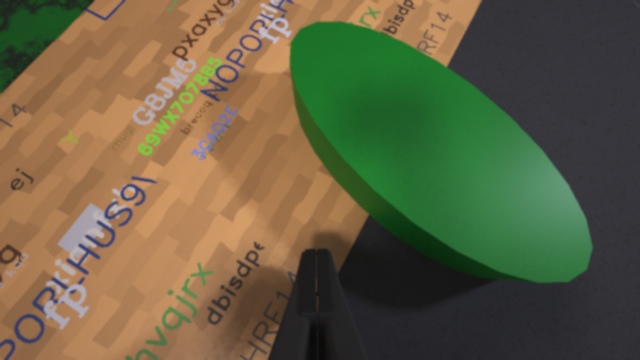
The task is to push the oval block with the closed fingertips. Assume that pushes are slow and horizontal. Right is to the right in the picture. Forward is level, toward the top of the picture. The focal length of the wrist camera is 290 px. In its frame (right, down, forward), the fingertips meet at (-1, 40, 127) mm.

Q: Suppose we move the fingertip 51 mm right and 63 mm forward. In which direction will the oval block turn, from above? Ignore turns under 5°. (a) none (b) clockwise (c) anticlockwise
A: a
